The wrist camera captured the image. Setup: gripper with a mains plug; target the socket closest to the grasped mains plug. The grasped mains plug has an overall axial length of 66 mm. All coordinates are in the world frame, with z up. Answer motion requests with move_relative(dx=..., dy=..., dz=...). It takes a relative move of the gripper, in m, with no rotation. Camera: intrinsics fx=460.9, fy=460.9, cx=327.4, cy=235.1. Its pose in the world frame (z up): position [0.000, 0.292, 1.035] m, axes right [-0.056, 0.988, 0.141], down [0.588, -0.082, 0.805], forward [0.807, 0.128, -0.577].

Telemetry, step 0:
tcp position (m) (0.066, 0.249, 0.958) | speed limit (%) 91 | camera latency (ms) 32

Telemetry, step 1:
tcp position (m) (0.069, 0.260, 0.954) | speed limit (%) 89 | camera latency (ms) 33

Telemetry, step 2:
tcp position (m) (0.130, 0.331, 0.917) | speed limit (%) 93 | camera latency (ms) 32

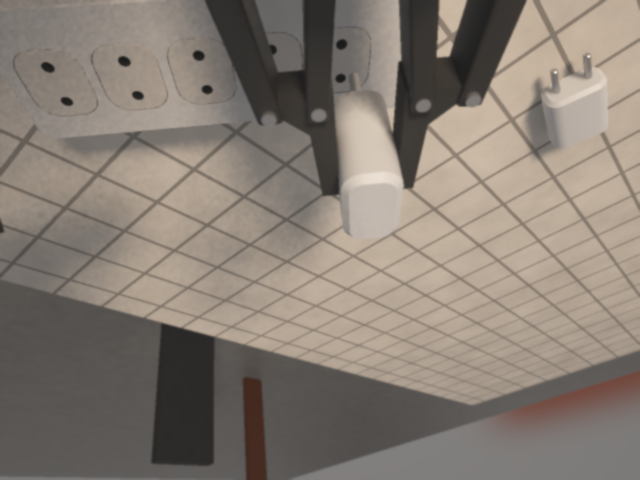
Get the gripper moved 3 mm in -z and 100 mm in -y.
move_relative(dx=0.000, dy=-0.100, dz=-0.003)

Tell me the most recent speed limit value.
93%
